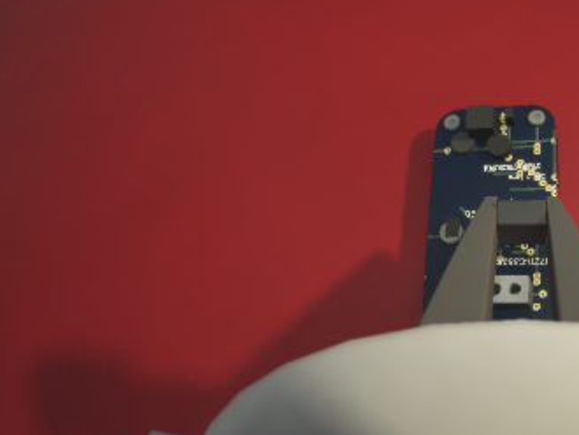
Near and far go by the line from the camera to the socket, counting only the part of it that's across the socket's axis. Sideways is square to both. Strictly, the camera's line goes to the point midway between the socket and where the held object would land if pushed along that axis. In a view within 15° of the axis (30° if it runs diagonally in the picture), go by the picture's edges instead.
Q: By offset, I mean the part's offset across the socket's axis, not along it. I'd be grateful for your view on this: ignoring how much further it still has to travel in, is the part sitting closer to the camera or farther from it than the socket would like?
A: farther
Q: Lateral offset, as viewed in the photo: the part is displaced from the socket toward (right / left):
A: Right
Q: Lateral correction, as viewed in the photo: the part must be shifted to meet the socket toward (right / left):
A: Left
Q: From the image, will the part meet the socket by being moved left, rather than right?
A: Yes
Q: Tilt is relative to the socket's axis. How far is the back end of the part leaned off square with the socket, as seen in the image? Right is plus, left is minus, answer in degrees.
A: 7°
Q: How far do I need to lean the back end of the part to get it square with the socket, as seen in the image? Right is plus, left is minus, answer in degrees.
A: -7°
